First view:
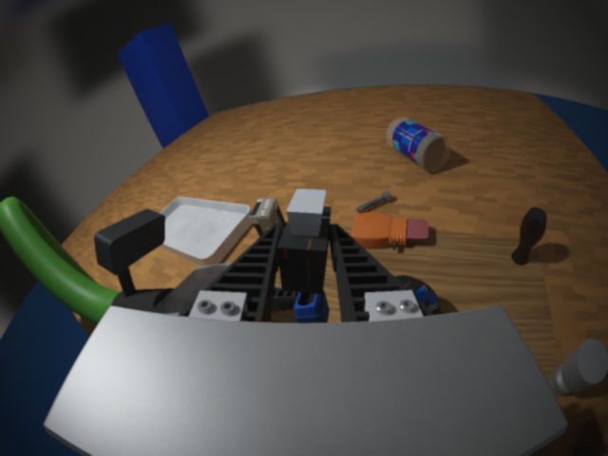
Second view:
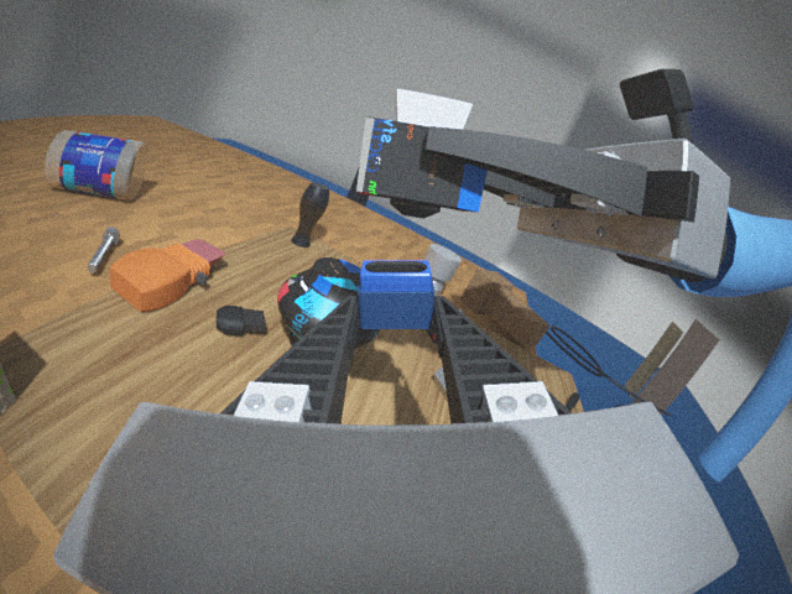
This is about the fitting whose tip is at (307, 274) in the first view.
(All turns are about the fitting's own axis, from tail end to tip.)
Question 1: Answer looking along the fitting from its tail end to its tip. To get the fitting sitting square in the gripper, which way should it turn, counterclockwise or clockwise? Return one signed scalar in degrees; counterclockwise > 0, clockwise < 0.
+8
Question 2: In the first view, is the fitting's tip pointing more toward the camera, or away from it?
Away
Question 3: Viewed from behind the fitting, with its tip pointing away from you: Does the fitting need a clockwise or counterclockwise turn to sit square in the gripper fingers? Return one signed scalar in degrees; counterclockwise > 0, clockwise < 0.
+8
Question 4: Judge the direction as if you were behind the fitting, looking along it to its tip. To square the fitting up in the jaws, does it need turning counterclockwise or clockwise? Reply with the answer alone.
Counterclockwise
